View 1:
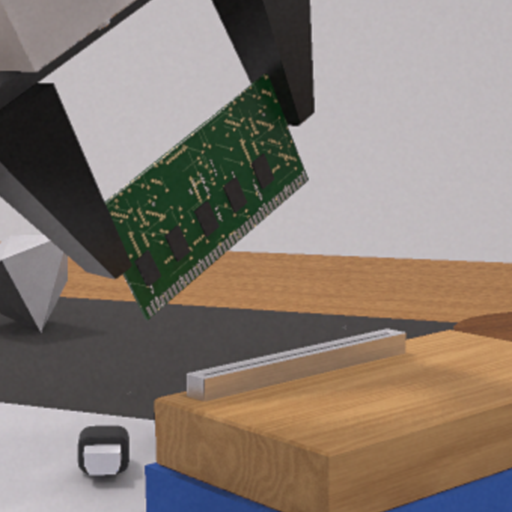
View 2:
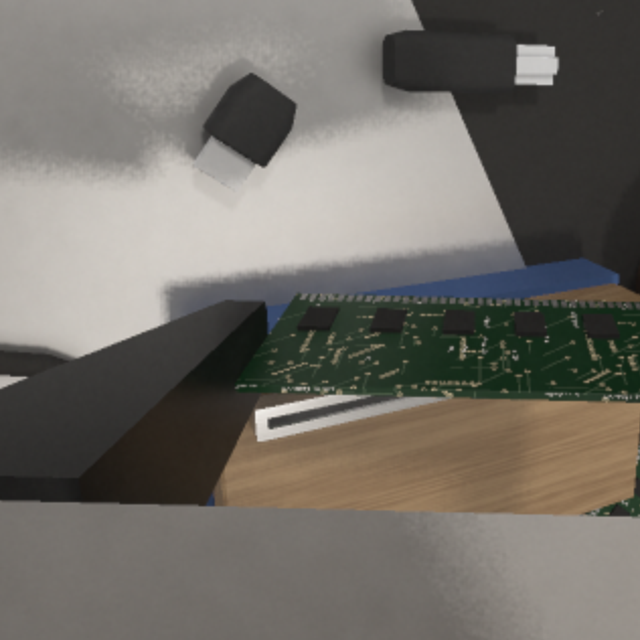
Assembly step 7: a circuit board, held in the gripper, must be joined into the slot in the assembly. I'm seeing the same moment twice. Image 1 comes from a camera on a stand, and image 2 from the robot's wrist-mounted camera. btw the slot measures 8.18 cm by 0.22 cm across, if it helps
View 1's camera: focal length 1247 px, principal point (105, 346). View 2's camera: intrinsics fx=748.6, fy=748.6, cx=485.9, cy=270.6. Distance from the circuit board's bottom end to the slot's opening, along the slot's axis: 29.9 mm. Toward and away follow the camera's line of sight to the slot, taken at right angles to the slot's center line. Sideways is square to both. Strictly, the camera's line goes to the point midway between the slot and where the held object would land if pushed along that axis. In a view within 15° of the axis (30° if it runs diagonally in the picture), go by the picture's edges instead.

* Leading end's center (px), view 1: (230, 247)
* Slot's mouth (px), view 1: (302, 352)
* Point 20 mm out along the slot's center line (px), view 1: (302, 290)
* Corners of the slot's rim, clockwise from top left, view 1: (204, 373), (385, 332), (390, 333), (208, 374)
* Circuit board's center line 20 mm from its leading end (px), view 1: (208, 198)
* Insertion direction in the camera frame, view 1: [0.04, 0.97, 0.23]
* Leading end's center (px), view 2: (483, 301)
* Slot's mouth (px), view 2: (425, 389)
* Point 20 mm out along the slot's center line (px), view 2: (458, 423)
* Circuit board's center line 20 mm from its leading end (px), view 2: (482, 339)
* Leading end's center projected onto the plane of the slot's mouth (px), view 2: (427, 263)
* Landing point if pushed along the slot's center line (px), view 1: (231, 334)

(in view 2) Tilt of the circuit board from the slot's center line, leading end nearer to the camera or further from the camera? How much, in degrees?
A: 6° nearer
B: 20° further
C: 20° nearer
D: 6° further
B

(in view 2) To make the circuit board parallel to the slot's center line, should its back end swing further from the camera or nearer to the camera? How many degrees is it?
Further, 20°

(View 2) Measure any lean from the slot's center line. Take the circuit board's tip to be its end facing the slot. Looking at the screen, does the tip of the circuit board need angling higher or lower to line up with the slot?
Lower

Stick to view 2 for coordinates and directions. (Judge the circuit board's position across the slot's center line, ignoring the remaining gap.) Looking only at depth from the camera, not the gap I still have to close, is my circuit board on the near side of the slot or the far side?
It's on the near side.

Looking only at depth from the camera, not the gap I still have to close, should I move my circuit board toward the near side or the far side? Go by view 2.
Toward the far side.
